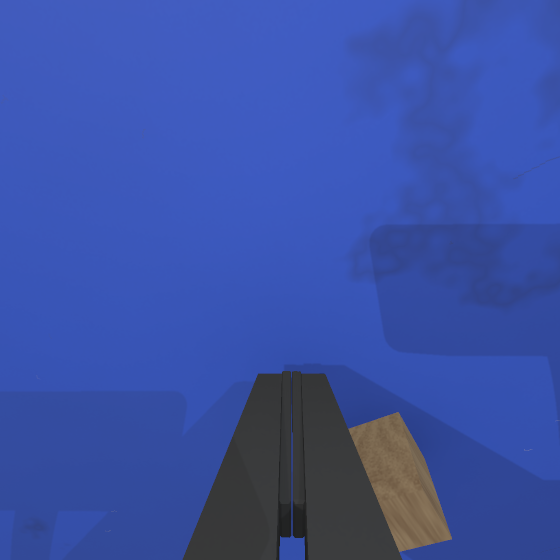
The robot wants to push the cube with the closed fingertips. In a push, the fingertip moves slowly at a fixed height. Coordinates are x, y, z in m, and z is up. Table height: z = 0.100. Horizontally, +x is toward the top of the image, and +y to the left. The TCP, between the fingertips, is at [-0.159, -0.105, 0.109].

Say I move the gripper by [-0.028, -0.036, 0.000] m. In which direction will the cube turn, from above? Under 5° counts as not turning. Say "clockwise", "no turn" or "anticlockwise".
clockwise
